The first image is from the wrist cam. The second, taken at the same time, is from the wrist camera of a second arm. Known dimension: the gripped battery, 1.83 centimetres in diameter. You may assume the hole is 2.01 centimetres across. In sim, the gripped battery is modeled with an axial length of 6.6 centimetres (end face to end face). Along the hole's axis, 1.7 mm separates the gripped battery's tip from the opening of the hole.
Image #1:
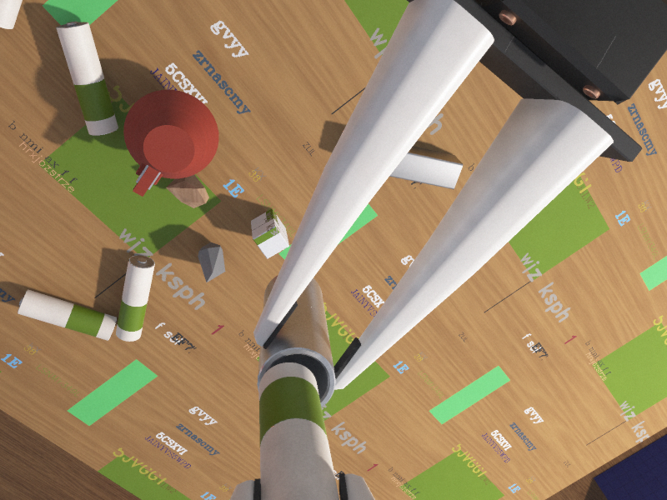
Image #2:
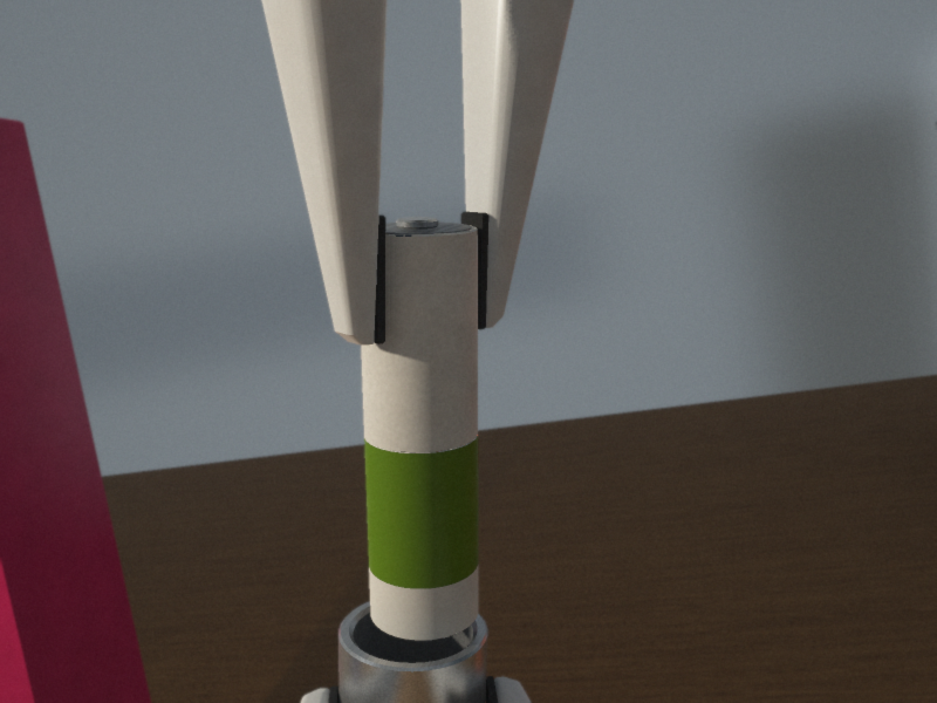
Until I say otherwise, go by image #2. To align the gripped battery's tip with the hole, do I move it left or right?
Left
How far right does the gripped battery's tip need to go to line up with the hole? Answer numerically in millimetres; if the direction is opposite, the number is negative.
-1.9
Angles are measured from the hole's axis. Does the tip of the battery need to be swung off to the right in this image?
No.
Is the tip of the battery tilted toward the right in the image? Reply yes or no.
yes
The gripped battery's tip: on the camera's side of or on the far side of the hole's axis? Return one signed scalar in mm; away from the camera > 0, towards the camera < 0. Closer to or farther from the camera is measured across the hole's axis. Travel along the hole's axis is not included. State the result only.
2.1
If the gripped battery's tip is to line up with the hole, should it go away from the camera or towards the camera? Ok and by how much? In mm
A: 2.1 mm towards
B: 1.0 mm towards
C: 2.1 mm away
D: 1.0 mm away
A
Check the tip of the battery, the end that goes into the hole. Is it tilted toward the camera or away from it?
Away from it
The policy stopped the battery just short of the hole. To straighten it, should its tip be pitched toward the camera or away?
Its tip should be pitched toward the camera.
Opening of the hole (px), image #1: [296, 383]
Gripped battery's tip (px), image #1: [288, 387]
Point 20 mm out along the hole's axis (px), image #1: [298, 419]
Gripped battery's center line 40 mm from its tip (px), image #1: [296, 467]
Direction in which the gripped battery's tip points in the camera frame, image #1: [-0.13, -0.29, 0.95]
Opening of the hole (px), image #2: [413, 627]
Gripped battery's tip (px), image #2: [424, 611]
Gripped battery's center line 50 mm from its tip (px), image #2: [419, 323]
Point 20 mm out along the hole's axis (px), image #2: [414, 515]
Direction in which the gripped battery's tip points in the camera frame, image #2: [0.00, 0.97, 0.24]
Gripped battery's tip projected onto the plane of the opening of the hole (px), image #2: [424, 621]
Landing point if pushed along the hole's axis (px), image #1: [287, 385]
